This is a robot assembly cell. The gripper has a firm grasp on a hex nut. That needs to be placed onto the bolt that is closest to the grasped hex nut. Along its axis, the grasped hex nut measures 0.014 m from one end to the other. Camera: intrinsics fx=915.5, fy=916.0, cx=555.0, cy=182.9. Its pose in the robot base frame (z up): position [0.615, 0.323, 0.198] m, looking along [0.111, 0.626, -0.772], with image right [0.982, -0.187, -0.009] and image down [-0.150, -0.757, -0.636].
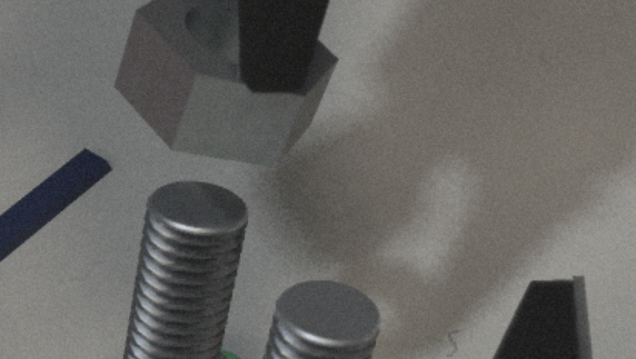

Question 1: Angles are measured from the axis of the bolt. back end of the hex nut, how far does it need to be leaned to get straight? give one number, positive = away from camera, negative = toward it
+8.2°
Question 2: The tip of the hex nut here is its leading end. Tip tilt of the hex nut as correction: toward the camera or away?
As correction, the tip should be tilted 8.2° toward the camera.
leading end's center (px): (217, 108)
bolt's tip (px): (199, 204)
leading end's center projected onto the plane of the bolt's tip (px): (199, 204)
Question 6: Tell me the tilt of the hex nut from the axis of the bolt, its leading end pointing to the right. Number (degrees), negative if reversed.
-7.4
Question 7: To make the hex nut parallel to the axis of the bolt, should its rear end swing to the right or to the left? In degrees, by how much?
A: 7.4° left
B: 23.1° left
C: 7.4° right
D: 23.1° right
A
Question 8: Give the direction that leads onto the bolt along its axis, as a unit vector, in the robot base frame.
[-0.39, -0.33, -0.86]
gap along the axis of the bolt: 18 mm
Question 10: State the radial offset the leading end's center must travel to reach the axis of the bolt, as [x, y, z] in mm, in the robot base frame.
[0.0, 0.0, 0.0]
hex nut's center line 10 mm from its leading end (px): (236, 55)
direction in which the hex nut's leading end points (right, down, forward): [-0.46, 0.75, 0.48]
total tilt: 11.0°
